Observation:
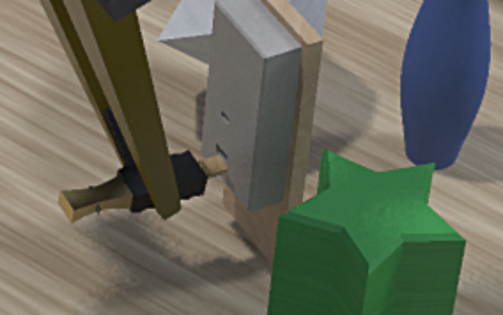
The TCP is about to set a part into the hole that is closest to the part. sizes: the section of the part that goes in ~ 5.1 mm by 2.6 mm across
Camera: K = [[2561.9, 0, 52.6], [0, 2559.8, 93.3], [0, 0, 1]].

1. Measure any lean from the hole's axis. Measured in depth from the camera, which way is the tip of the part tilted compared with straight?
Away from the camera
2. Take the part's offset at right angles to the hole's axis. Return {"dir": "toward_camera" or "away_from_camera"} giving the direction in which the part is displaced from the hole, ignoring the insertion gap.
{"dir": "toward_camera"}
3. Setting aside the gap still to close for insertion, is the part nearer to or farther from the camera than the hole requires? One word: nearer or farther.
nearer
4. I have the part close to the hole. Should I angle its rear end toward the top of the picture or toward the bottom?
Bottom
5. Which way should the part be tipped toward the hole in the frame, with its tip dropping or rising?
rising
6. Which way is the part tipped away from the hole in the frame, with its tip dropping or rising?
dropping
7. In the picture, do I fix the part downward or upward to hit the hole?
Fix it upward in the picture.
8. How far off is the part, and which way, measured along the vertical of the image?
2.8 mm toward the bottom
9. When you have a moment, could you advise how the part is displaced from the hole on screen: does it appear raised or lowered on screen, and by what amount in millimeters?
Lowered, 2.8 mm
